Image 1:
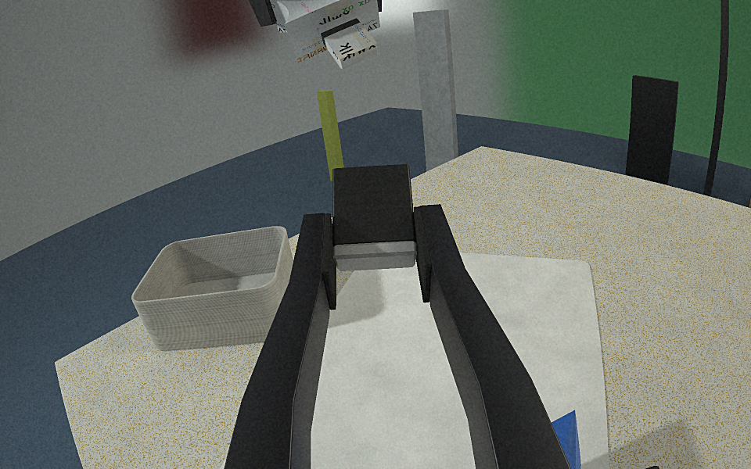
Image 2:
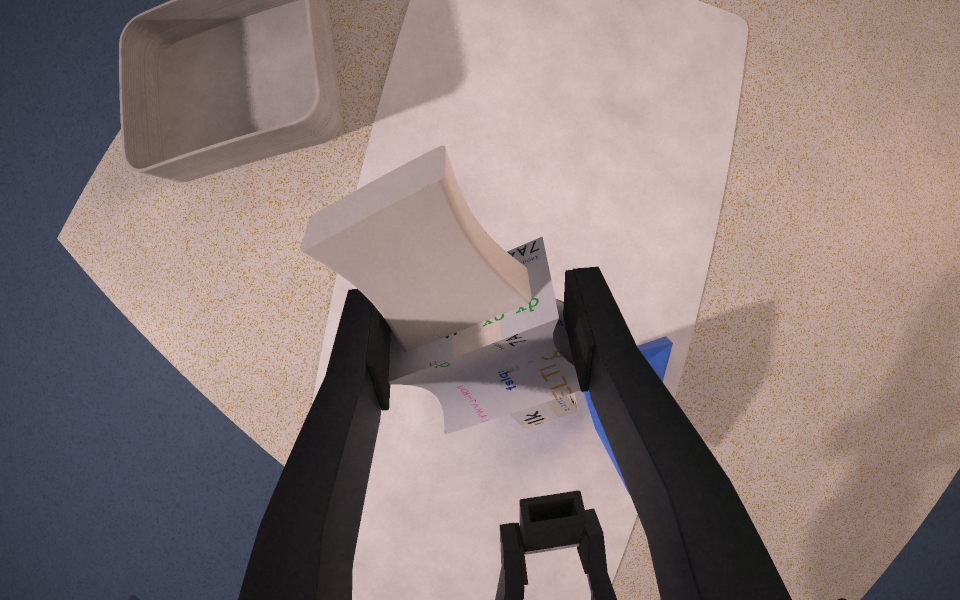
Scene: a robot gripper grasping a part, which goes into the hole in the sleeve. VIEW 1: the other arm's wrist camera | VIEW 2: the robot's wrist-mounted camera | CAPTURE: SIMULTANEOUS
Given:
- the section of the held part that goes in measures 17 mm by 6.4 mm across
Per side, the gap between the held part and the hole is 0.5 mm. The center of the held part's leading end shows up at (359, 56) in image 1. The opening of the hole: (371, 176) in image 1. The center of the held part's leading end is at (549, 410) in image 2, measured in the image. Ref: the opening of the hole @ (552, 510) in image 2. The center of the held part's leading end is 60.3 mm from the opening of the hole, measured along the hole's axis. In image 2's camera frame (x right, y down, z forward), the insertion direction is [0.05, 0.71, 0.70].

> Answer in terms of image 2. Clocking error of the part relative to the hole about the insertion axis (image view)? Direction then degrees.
CW 4 deg

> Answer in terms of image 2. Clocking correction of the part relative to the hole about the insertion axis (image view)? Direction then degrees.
CCW 4 deg

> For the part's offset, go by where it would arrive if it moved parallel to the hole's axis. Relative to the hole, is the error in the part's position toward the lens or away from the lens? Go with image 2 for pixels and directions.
Away from the lens

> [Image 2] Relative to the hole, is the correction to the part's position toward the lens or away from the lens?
Toward the lens

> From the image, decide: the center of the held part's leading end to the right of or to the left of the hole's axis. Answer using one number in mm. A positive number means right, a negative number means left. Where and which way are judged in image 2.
-4.1

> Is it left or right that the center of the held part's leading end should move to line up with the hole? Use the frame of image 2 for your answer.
right

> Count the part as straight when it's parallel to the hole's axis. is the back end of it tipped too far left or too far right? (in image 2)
left

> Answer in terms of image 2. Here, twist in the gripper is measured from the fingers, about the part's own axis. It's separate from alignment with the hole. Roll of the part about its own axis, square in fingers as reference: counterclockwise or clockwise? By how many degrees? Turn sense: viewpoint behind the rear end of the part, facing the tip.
clockwise, 1°

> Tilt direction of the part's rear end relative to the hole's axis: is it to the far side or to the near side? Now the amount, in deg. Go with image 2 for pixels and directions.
near side, 8°
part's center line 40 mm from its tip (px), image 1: (321, 6)
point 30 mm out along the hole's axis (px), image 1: (368, 104)
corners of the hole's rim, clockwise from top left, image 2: (527, 504), (574, 497), (578, 514), (530, 522)
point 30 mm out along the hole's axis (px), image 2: (557, 473)
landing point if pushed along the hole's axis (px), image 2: (542, 499)
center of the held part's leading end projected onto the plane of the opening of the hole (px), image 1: (363, 184)

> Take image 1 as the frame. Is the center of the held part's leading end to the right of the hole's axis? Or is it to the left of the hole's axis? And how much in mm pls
left, 2.7 mm

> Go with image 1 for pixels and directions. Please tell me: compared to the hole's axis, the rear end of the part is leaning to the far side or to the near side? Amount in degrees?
0°

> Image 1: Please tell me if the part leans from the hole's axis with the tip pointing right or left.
right

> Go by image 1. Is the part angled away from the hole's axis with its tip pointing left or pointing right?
right
